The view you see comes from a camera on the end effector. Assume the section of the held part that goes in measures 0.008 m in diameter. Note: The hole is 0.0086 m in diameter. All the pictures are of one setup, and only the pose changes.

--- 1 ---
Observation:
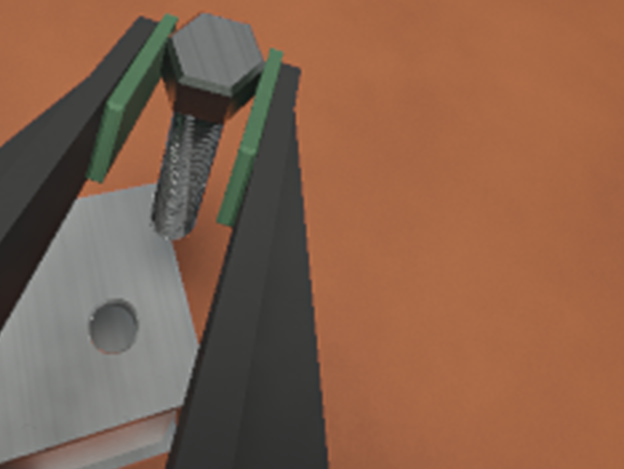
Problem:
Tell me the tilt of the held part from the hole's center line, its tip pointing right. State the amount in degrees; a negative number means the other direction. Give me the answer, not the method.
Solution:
4
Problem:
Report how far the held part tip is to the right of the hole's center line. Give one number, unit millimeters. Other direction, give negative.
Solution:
3.0
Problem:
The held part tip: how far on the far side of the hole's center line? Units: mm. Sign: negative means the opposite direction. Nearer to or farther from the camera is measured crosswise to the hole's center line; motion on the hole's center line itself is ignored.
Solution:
8.2
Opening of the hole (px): (113, 325)
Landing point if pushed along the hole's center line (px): (146, 287)

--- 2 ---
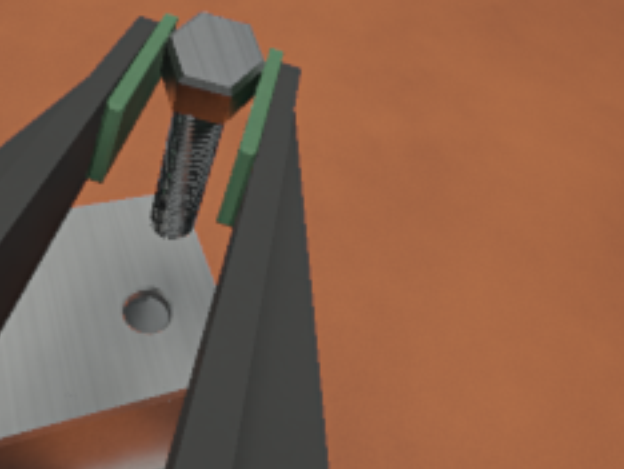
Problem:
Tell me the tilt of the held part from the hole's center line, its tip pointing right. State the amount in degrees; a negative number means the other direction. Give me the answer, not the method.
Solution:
0
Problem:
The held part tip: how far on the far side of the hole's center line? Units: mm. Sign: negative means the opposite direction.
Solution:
-1.3
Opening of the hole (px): (147, 309)
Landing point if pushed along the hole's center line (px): (146, 316)

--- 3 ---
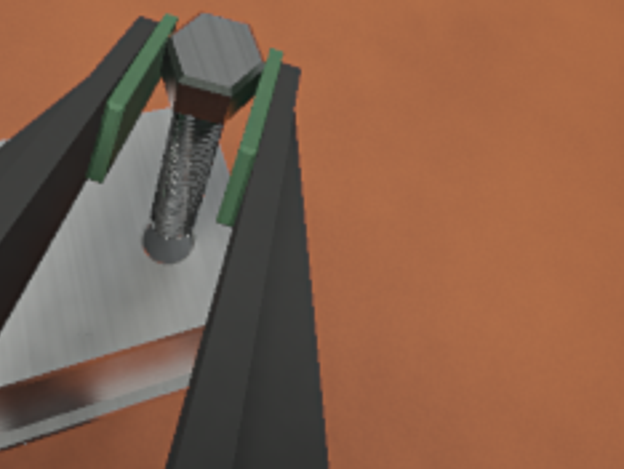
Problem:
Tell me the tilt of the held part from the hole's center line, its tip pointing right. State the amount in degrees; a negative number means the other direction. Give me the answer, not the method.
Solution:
0
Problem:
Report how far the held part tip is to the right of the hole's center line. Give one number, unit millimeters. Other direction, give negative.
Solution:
0.0
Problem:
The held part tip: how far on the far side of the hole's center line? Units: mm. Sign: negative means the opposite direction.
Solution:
0.0
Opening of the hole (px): (168, 237)
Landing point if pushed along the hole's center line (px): (168, 237)

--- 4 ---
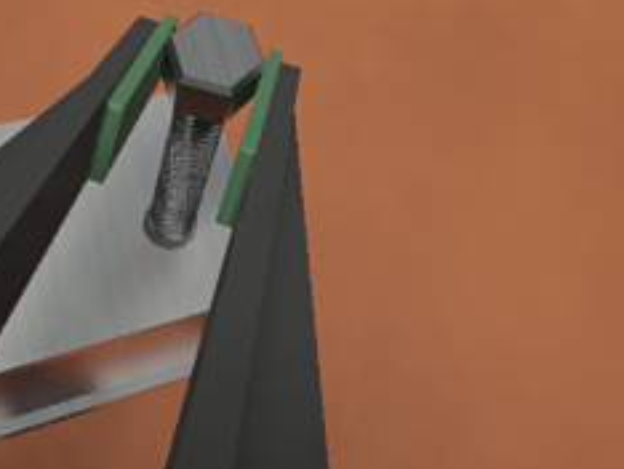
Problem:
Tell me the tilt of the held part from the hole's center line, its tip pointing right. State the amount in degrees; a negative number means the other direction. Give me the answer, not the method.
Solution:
0
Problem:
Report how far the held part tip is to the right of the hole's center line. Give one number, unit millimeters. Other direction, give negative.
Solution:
0.2
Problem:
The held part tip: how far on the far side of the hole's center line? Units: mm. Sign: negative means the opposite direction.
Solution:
-0.2
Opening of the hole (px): (169, 222)
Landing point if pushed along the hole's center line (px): (170, 223)

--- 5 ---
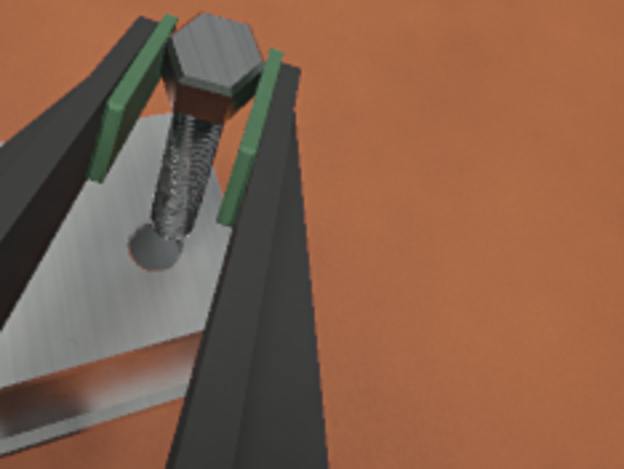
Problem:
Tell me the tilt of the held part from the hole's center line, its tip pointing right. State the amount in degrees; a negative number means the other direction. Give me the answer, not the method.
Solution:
1
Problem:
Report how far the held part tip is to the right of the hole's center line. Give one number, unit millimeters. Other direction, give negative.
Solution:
1.7
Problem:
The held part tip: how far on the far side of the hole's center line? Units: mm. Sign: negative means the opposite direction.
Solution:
1.8
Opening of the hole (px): (155, 244)
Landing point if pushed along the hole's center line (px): (167, 237)

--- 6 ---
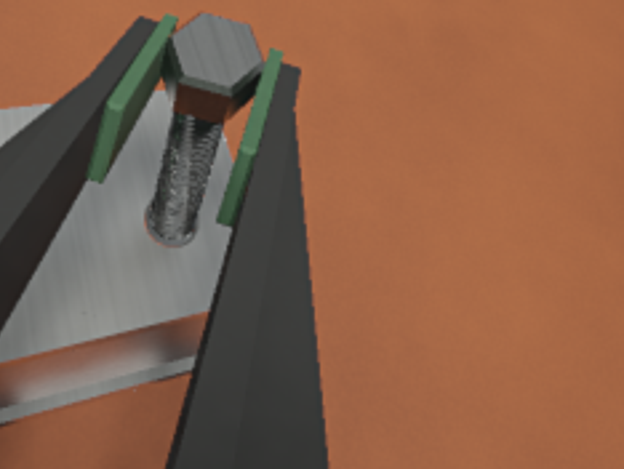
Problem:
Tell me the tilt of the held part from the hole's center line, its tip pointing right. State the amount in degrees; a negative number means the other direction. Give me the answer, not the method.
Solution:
7
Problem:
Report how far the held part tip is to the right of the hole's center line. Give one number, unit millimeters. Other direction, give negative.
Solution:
0.1
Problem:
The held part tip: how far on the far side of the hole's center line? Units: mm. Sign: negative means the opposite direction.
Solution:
0.0
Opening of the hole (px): (171, 219)
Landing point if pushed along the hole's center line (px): (172, 219)

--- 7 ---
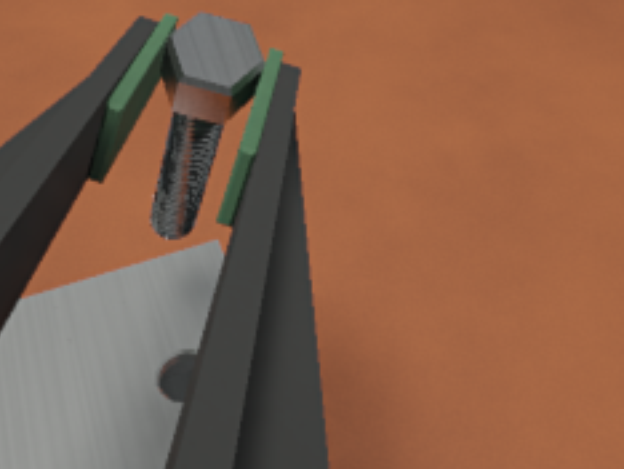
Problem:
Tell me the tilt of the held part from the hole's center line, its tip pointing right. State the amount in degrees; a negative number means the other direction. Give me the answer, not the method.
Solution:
-8
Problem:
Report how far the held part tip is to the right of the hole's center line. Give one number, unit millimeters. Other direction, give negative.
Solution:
-1.2
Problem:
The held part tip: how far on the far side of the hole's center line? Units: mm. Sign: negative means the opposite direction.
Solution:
11.6
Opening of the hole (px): (184, 375)
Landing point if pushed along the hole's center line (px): (175, 314)

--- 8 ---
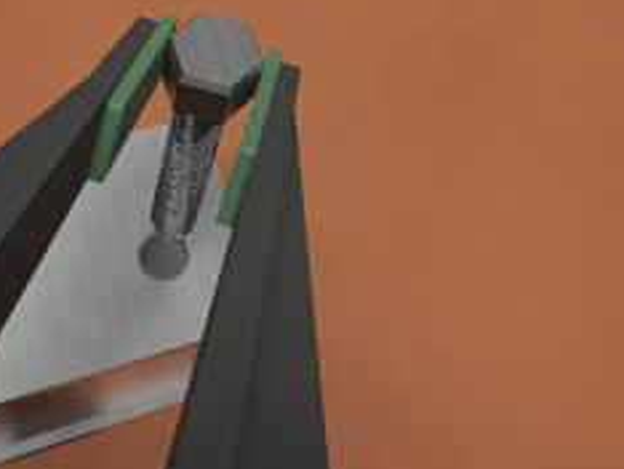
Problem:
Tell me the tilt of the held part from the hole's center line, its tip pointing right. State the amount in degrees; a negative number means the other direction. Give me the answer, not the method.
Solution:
0
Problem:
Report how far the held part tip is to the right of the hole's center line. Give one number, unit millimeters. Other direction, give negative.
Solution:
0.0
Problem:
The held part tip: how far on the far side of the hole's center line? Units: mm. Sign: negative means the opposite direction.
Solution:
0.1
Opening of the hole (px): (164, 253)
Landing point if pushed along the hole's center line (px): (164, 253)
